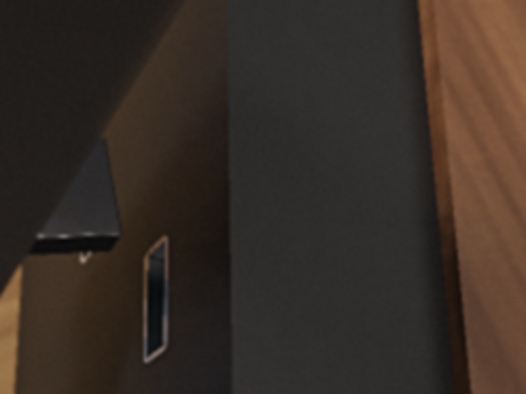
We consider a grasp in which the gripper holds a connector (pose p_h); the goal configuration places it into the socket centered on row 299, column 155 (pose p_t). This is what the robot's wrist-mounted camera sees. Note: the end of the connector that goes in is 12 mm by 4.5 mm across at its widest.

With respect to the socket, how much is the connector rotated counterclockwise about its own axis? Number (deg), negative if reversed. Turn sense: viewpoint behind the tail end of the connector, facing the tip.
0.0

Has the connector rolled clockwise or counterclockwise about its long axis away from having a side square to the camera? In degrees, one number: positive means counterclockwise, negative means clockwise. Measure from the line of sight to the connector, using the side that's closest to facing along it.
26.2

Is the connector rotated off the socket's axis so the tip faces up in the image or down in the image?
Up

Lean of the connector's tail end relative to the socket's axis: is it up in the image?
No

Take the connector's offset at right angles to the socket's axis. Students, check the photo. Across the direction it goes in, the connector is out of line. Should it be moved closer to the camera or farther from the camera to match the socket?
Closer

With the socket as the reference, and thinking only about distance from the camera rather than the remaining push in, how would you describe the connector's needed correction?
Closer to the camera
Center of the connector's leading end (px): [108, 194]
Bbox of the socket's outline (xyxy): [145, 238, 166, 359]
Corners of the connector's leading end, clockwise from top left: [105, 134], [123, 235], [111, 252], [95, 155]
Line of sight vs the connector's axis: 72.5 deg

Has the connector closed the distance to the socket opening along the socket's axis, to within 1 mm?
No
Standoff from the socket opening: 6.0 mm
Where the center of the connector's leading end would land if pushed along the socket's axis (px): [159, 204]
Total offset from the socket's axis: 11.1 mm
